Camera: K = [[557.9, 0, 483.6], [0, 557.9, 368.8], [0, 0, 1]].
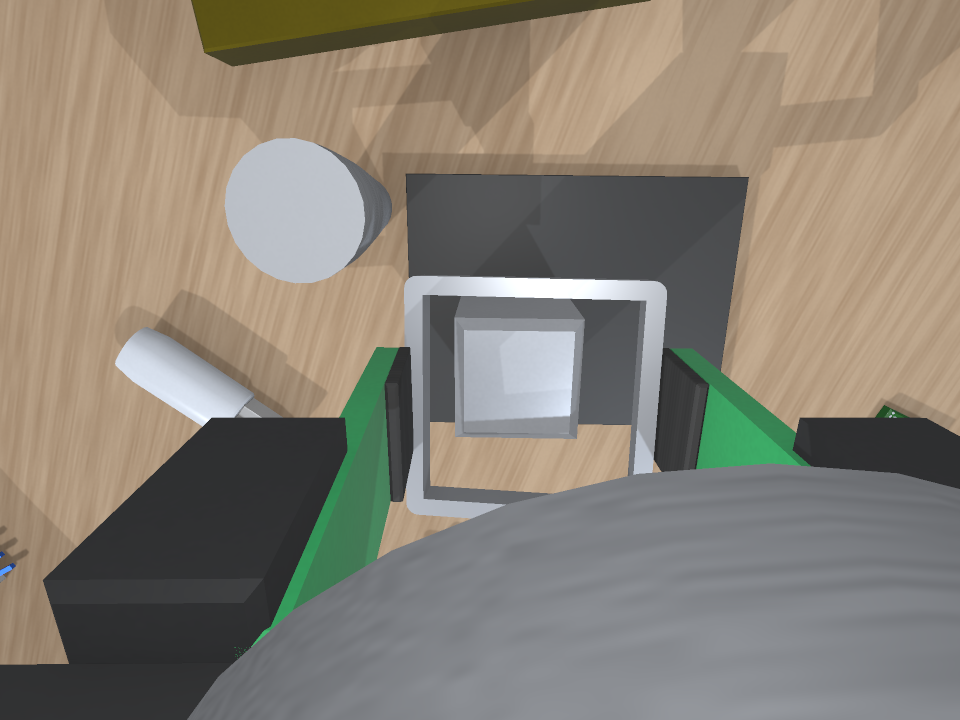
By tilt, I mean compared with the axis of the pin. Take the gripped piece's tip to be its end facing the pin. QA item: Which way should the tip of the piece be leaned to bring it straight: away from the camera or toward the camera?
The tip should be leaned 7° toward the camera.

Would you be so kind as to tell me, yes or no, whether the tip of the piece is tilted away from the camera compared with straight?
Yes

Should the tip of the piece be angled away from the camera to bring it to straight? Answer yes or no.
no

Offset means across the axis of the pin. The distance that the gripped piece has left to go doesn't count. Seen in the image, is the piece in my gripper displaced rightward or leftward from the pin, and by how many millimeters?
Rightward, 1.7 mm

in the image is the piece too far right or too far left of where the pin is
too far right

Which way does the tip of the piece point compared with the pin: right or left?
Right
